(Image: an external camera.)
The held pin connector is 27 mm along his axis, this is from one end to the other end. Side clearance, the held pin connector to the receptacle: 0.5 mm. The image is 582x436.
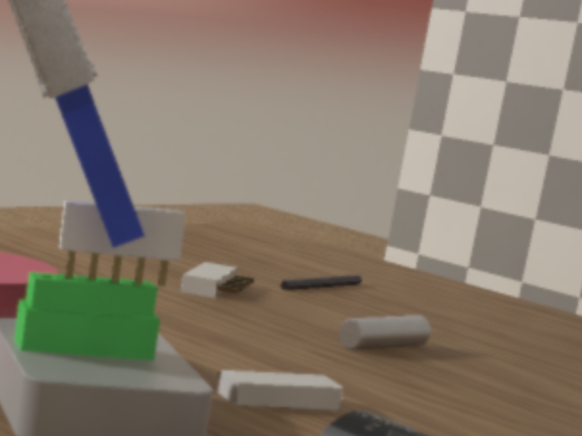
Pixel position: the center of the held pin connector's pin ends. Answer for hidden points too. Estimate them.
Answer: [115, 281]
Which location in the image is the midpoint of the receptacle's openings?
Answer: [93, 279]
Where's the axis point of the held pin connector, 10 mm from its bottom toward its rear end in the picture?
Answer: [118, 253]
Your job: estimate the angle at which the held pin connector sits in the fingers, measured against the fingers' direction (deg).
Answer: 27
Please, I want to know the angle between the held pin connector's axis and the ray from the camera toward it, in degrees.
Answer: 82
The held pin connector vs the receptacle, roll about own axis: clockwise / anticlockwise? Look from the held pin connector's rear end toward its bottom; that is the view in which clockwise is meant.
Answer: Clockwise
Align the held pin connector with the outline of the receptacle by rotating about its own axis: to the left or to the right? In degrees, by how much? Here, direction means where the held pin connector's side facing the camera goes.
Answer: 9° right
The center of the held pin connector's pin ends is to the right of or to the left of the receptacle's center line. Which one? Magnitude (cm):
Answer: 0.76 cm right
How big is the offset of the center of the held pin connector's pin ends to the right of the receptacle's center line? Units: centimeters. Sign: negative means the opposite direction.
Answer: 0.76
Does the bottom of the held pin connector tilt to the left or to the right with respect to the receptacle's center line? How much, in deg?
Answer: 1° right
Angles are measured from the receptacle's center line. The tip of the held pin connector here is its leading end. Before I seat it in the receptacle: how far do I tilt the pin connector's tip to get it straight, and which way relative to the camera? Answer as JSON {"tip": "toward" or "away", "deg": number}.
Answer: {"tip": "away", "deg": 4}
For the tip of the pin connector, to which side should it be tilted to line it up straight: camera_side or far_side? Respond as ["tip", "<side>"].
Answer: ["tip", "far_side"]
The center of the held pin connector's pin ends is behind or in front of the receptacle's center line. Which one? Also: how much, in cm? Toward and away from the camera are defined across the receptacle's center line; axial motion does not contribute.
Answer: Hard to tell from this view: somewhere between 0.70 cm in front and 0.70 cm behind. A closer look or another angle would help.
